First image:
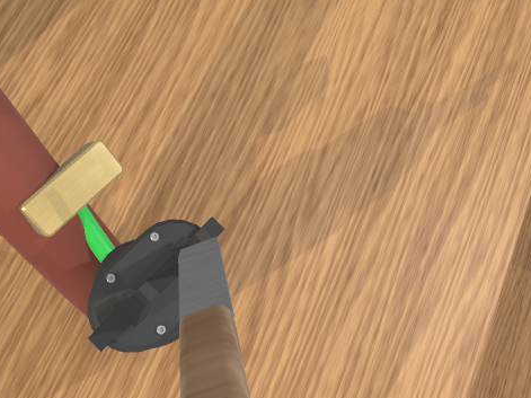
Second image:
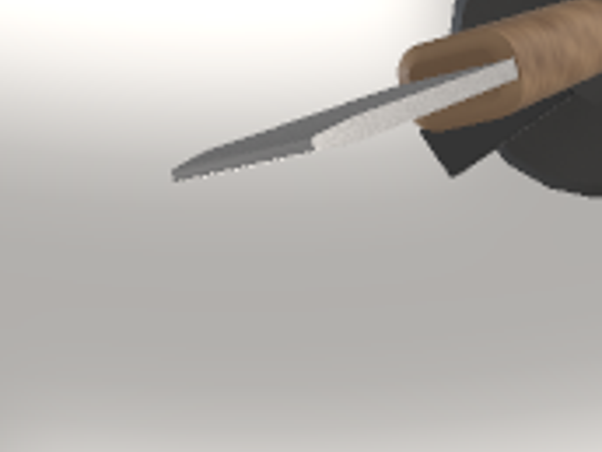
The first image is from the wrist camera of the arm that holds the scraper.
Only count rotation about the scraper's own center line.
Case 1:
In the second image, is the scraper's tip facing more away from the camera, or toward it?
toward
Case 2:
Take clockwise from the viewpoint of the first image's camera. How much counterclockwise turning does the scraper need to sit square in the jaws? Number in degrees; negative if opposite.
-21
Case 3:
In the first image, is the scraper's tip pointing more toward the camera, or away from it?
away
